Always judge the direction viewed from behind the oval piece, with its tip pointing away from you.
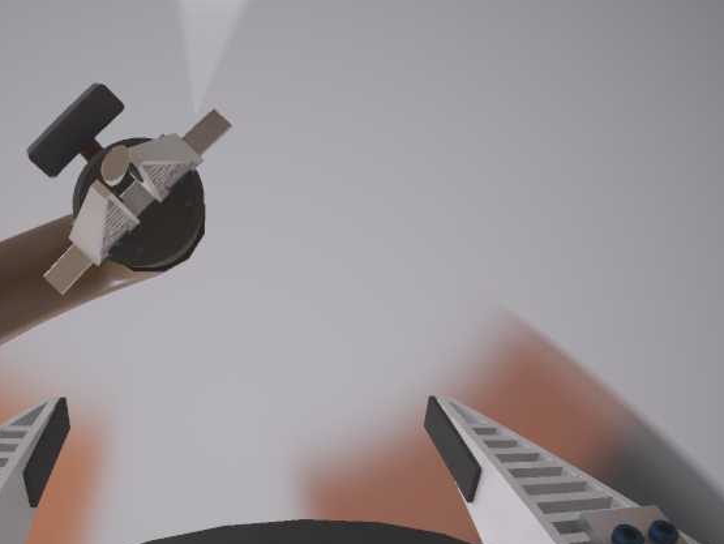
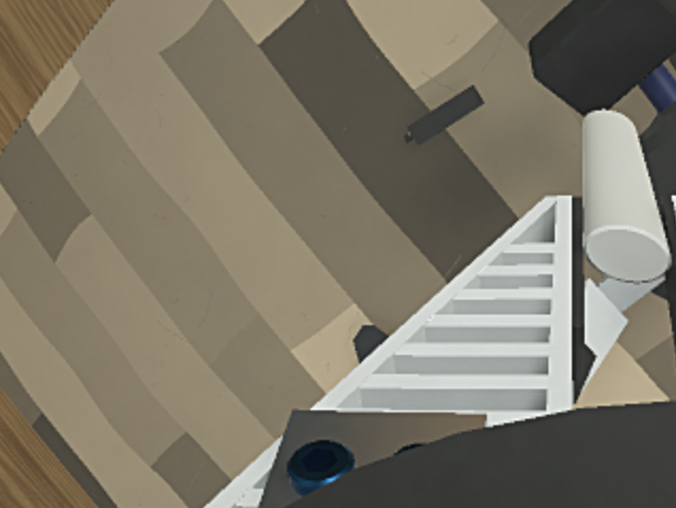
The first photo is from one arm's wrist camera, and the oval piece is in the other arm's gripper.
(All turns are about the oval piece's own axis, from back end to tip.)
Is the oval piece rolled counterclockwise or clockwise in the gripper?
clockwise
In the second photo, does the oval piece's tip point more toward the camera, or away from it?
away
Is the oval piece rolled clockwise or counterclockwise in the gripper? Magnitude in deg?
clockwise, 16°
